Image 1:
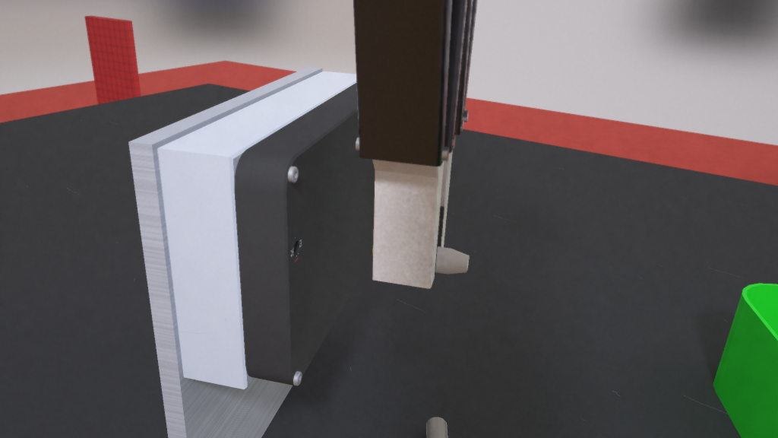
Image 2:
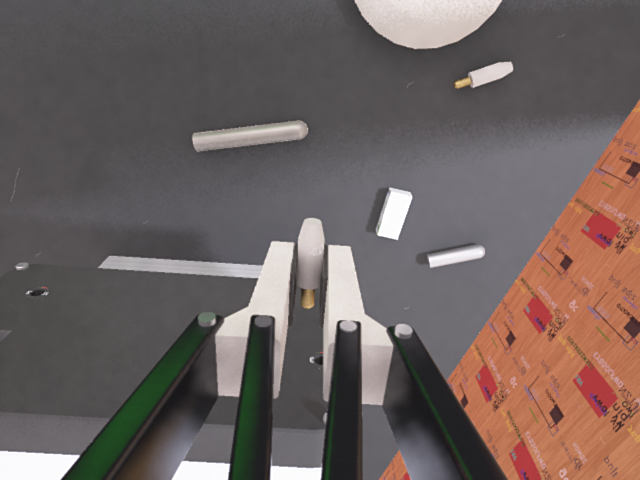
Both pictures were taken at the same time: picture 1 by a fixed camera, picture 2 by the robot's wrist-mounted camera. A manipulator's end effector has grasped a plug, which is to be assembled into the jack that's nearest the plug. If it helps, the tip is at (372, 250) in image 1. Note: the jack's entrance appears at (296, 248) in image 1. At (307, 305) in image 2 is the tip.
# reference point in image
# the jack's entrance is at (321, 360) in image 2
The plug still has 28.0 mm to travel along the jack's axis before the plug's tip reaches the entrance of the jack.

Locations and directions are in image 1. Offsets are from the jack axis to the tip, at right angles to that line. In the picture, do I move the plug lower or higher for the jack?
Move it lower in the picture.
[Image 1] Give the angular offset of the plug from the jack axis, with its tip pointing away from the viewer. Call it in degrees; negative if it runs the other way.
0
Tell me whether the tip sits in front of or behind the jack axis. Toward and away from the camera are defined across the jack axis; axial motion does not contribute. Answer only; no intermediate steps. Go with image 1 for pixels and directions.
behind
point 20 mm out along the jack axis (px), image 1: (346, 256)
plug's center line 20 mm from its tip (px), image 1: (422, 257)
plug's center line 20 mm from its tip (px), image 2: (309, 262)
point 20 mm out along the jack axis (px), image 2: (325, 322)
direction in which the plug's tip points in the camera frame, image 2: [-0.07, 0.89, 0.44]
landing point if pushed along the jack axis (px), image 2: (303, 359)
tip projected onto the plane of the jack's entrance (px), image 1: (303, 240)
